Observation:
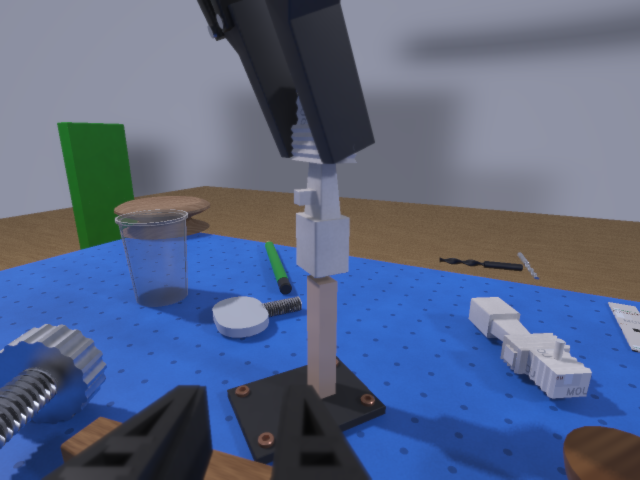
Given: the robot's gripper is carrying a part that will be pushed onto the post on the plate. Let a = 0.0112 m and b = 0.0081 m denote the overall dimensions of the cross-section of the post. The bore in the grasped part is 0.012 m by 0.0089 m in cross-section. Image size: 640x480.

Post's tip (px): (321, 278)
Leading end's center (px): (321, 268)
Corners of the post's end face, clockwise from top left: (306, 275), (324, 272), (337, 281), (319, 285)
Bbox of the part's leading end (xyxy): [295, 259, 349, 278]
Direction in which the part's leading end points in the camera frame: [0.00, 0.96, 0.27]
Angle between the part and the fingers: 22 degrees
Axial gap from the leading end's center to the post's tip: 4 mm
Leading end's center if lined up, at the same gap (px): (321, 268)
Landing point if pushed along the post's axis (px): (321, 278)
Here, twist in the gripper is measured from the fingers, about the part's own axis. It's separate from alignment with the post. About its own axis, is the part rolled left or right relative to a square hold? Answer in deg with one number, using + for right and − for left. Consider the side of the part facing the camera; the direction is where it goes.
0
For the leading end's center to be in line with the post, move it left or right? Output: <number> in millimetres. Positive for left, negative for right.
0
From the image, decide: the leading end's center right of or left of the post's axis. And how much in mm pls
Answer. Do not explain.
0 mm
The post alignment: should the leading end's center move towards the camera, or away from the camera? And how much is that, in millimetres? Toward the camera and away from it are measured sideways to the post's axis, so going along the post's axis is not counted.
0 mm
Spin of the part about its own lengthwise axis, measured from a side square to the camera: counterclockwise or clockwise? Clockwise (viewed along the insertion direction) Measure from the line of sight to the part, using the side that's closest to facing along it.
Counterclockwise
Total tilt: 0 degrees
